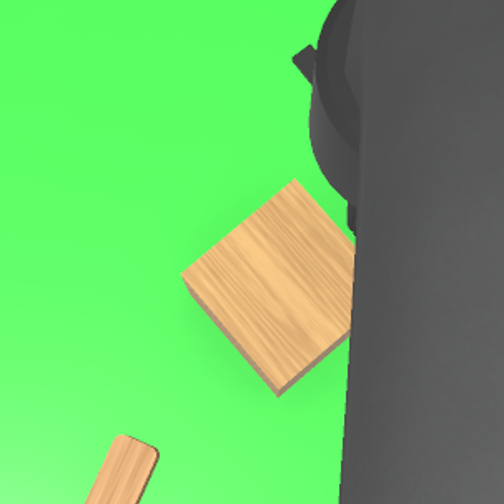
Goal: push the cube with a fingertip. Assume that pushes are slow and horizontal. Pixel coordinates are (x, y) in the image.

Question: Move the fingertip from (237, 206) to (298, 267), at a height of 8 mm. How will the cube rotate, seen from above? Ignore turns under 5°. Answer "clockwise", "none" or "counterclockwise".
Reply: clockwise
